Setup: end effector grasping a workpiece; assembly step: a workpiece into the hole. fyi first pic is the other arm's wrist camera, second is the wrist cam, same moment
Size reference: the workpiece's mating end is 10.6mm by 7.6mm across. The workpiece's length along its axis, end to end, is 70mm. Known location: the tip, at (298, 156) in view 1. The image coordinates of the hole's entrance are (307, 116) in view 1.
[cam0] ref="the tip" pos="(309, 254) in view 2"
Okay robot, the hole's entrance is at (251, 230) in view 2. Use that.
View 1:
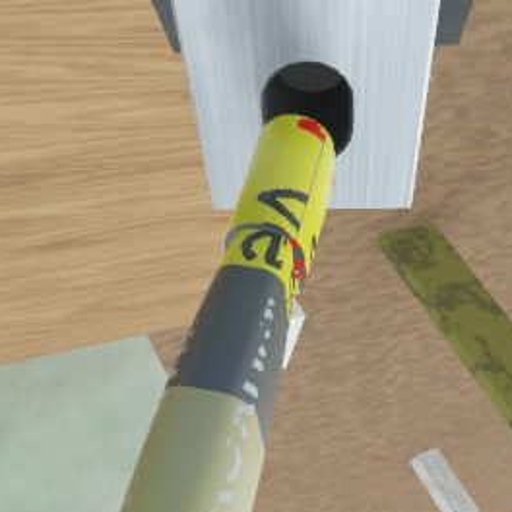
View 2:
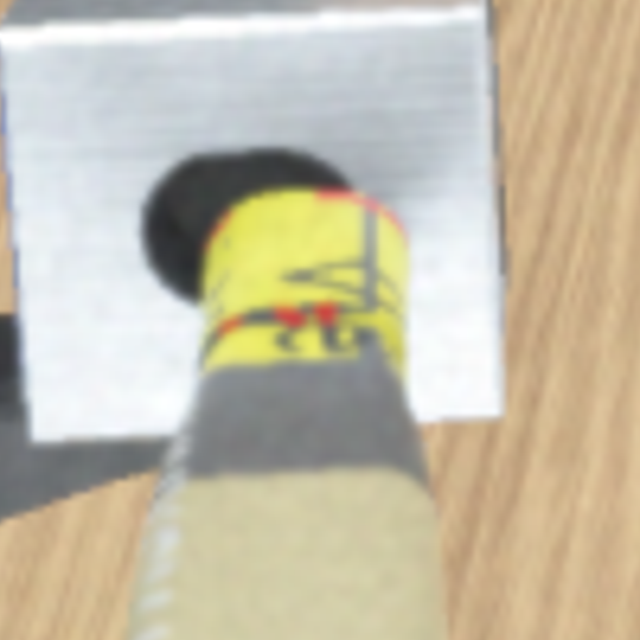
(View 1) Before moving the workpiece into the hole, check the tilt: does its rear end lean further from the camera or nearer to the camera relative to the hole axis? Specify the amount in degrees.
2.0° further
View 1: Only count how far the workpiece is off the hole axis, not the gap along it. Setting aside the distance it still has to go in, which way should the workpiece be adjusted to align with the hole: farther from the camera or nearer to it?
Nearer
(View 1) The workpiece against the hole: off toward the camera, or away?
away
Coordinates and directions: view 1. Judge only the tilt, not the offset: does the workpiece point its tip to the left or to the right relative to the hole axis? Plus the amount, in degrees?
10.3° right
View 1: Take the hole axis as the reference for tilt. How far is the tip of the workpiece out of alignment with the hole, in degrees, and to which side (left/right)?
10.3 degrees, right
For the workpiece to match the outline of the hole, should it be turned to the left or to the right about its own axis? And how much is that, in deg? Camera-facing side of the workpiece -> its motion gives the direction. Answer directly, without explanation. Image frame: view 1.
0.0°
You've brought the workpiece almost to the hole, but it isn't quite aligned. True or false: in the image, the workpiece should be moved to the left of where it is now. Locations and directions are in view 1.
False
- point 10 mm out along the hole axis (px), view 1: (303, 194)
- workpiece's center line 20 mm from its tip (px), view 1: (248, 321)
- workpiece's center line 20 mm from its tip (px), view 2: (299, 436)
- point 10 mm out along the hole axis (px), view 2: (237, 282)
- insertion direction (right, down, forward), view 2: [-0.06, -0.23, 0.97]
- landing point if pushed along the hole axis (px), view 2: (311, 245)
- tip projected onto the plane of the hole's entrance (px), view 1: (299, 142)
